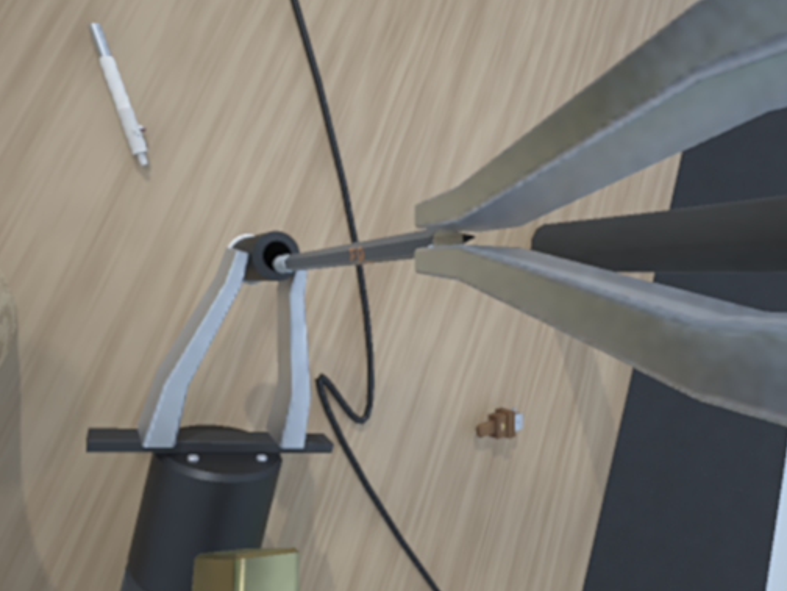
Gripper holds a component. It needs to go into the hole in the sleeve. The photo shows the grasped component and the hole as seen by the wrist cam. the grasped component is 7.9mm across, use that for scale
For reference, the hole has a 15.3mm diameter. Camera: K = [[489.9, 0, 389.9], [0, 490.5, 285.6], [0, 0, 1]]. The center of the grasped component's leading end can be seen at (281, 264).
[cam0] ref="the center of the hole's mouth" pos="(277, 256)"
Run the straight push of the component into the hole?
Not yet. Shift the component 4 mm up in the image. Then push it straight in.
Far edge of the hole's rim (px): (292, 254)
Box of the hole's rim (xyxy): [262, 240, 292, 271]
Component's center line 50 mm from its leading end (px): (324, 258)
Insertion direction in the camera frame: [-0.56, 0.00, 0.83]
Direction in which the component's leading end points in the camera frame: [-0.53, 0.01, 0.85]
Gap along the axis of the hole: 1 mm
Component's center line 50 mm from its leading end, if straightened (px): (328, 260)
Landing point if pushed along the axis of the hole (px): (280, 264)
